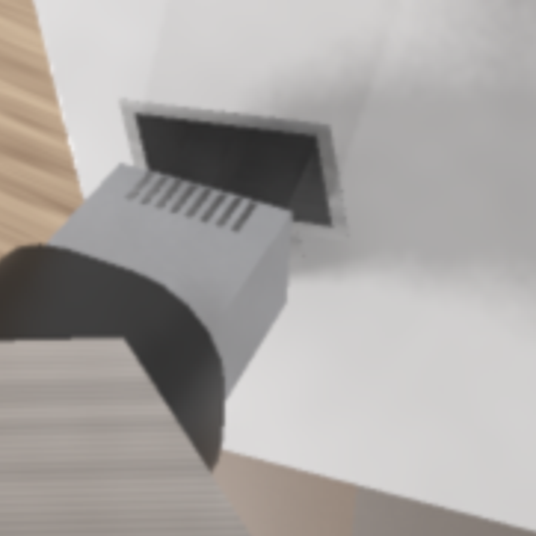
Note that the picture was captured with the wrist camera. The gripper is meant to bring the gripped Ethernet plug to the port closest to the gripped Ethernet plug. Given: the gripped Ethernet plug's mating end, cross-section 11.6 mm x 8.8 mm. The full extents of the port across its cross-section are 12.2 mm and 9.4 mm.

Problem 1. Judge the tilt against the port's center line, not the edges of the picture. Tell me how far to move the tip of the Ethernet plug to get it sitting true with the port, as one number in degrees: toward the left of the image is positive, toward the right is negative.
6°

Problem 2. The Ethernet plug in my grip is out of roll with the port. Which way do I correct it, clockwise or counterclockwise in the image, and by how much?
Counterclockwise, by 8°.

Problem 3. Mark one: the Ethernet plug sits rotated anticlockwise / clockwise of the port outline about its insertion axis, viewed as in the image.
clockwise

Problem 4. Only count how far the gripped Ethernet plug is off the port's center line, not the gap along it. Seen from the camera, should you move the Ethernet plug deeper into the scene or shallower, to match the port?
Shallower

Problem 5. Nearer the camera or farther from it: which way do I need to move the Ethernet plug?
Nearer the camera.

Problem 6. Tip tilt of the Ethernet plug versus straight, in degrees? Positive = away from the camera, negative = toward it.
+9°

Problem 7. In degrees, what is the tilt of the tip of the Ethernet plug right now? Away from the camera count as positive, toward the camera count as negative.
+9°
